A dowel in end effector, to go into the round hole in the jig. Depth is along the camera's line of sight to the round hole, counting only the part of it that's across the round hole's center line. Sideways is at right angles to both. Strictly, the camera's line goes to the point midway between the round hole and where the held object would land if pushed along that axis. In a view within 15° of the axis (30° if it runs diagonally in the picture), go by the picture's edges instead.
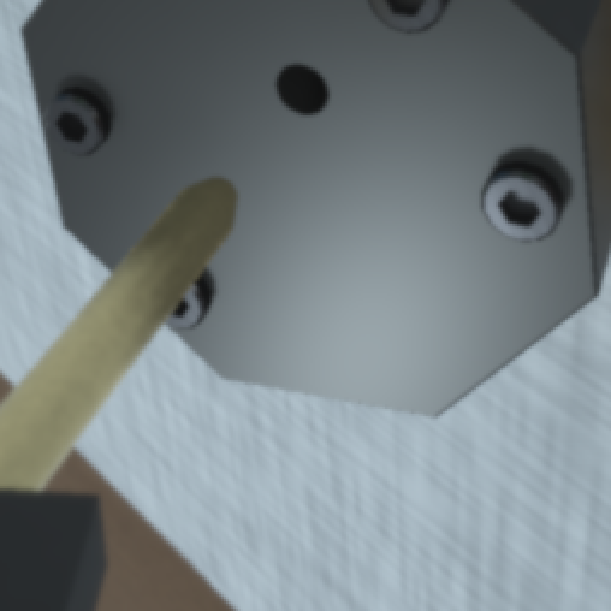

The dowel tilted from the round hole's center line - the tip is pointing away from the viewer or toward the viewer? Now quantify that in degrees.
0°
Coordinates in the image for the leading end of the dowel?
(220, 192)
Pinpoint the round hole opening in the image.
(302, 89)
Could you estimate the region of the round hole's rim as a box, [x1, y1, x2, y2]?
[276, 63, 328, 115]
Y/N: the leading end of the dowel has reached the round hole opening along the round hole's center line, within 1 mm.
no
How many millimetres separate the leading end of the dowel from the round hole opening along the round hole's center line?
17.2 mm
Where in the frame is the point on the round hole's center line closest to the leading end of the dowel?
(220, 192)
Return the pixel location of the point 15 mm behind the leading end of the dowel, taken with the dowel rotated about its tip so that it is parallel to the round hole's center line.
(125, 313)
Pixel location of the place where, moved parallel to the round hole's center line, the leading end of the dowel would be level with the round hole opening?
(302, 89)
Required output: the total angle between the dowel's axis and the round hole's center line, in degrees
0
